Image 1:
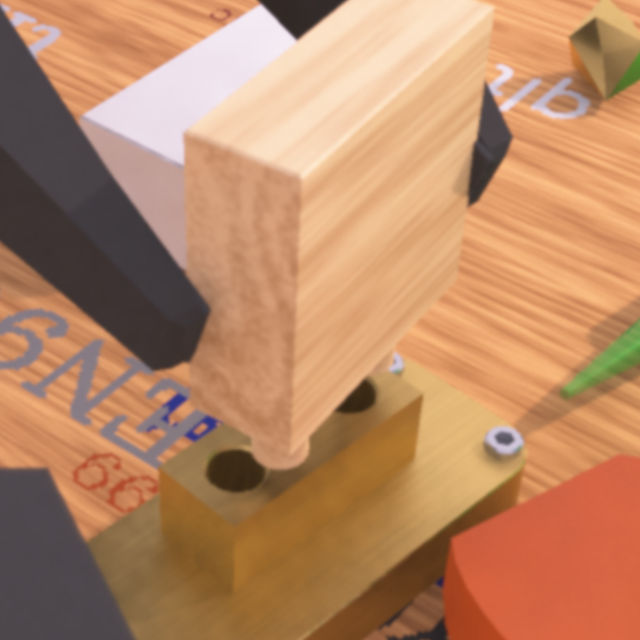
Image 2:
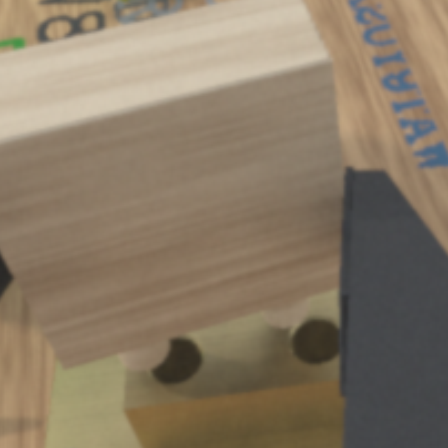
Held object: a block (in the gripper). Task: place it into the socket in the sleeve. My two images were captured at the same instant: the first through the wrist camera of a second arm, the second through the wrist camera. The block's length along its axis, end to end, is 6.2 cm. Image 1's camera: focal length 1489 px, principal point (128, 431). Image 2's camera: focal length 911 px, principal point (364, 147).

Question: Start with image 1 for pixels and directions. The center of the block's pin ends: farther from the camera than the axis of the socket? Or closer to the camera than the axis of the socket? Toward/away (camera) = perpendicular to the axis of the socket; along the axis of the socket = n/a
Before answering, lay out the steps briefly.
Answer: Image 1: tip at (324, 404), socket at (293, 429)
Image 2: tip at (216, 329), socket at (246, 349)
Let g be the gap along the axis, d the offset away from image 1's camera, and s the offset to the right in image 1
s ≈ 4.7 mm
In image 1 it looks 4.1 mm out along the axis: 0.71 g + 0.71 d - 0.01 s = 4.1
In image 2 it looks 4.7 mm out along the axis: 0.55 g - 0.42 d + 0.72 s = 4.7
Solving: g = 3.9 mm, d = 2.0 mm
Answer: Farther
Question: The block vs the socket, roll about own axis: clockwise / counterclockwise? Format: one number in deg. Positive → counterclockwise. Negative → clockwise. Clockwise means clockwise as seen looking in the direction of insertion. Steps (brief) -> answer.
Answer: Across its tip, its midline runs from (302, 393) to (347, 415)
Matched to the socket, that would run from (305, 391) to (343, 418)
So it's rolled about 11° counterclockwise
Answer: +11
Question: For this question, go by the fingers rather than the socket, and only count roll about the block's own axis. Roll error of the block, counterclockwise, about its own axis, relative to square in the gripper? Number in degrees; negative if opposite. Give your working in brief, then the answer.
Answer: Across its tip, its midline runs from (302, 393) to (347, 415)
Square in the fingers, that would run from (307, 389) to (341, 419)
So it's rolled about 18° counterclockwise
Answer: +18
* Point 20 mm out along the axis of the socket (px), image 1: (298, 335)
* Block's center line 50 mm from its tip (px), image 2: (156, 126)
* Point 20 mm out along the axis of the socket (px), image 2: (227, 282)
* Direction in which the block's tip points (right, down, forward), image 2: [0.05, 0.70, 0.71]
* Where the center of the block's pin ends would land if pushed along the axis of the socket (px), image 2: (220, 342)
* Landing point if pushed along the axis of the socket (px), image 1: (323, 422)
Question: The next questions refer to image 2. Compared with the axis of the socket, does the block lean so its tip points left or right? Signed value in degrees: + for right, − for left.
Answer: 0
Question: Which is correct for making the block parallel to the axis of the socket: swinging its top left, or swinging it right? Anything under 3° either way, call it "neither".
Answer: neither
